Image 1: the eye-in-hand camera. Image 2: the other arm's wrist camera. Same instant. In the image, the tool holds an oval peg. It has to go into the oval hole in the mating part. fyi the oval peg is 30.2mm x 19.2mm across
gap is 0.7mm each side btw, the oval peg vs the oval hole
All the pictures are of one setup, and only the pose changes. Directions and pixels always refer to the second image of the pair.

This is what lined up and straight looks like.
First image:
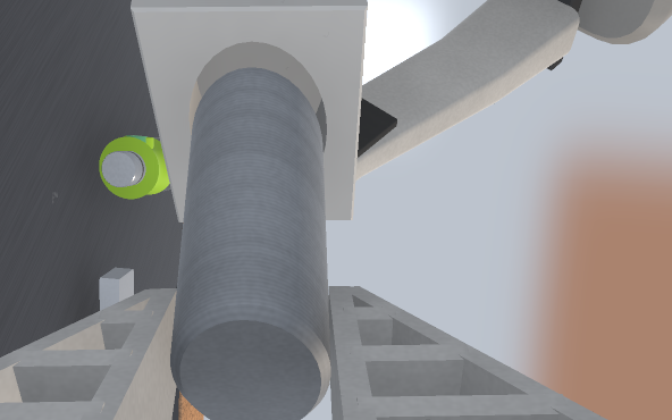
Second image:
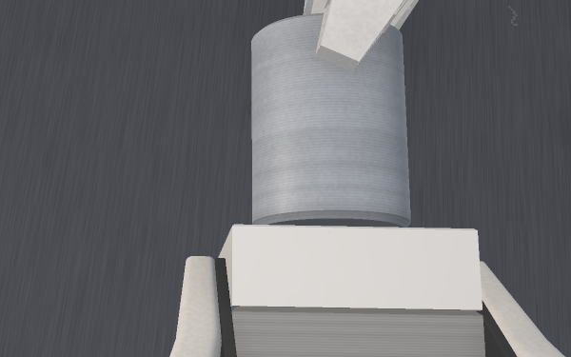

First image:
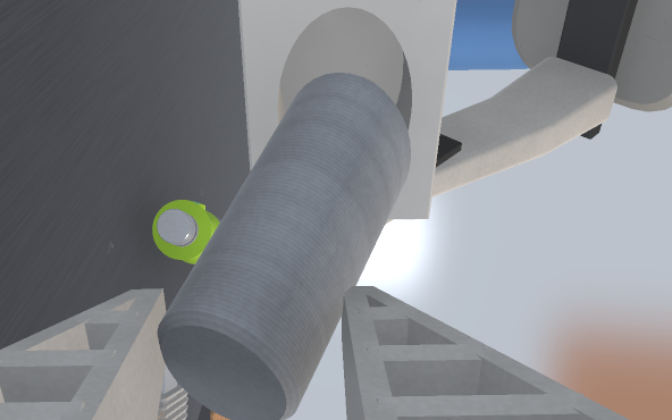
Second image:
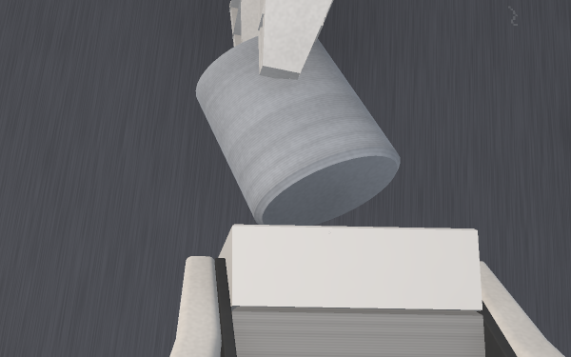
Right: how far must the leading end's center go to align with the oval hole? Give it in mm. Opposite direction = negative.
0
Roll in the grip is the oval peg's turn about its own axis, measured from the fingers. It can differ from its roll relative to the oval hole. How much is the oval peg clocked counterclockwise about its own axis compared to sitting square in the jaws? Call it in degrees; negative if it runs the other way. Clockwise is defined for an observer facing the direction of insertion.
-6
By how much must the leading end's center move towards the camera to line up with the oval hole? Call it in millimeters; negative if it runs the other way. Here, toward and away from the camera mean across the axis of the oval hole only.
0
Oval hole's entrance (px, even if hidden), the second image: [331, 245]
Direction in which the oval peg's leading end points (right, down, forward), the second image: [0.28, 0.79, -0.55]
